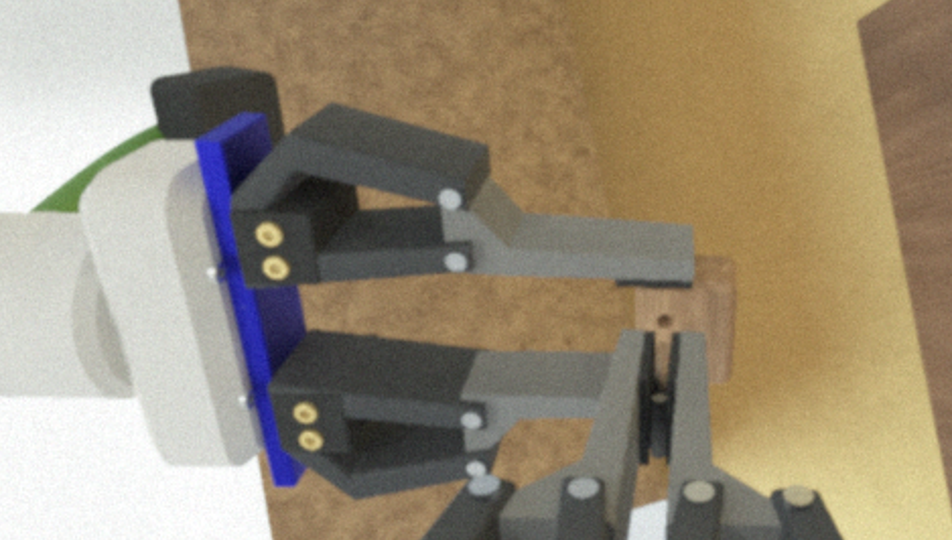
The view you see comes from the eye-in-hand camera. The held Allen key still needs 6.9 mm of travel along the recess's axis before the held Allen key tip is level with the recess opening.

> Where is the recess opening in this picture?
(664, 321)
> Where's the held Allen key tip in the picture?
(662, 346)
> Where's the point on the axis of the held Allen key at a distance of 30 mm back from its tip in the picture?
(659, 403)
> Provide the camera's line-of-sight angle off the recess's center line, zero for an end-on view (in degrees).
30°
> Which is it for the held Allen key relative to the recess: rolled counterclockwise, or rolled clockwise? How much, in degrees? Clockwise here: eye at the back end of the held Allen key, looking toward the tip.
Hard to tell from this view: somewhere between 9° clockwise and 30° counterclockwise. A closer look or another angle would help.
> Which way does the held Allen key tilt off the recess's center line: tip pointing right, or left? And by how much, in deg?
Left, 1°
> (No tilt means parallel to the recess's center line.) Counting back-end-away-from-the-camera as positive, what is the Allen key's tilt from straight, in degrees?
-10 degrees
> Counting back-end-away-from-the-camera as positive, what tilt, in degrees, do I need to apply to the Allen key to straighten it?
10 degrees
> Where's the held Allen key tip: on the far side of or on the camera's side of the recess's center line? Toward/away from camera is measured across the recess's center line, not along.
Far side
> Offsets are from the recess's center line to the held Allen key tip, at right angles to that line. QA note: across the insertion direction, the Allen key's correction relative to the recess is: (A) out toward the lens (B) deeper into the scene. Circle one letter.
A
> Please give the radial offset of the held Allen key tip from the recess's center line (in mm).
2.9 mm
